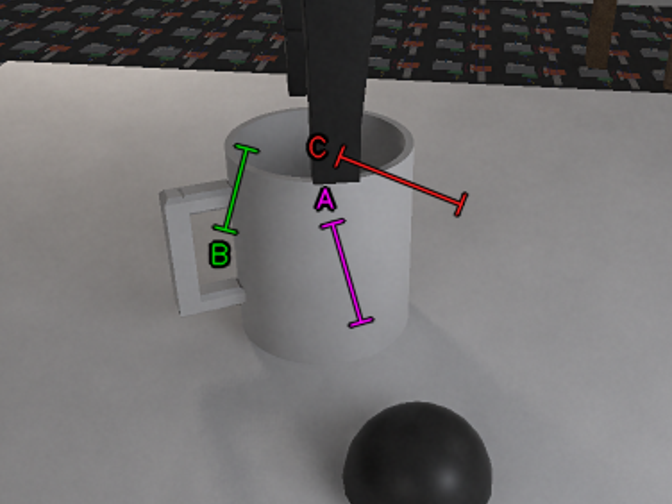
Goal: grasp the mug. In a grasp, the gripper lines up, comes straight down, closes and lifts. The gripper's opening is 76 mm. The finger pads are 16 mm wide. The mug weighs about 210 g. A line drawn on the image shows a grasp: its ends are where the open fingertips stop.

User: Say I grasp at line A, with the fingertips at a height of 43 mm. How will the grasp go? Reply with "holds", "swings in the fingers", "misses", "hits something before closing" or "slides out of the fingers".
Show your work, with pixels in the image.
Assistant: Open fingertips: [332, 223] and [361, 322]
Way in: clear.
The fingers overlap it by 43 mm from their tips.
Width at the pads: 6 mm
Once gripped, the pads press on it head-on.
Weight: about 210 g
Center of mass: [310, 247], 37 mm horizontally from the middle of where it's gripped
The pads can hold that.
Answer: holds
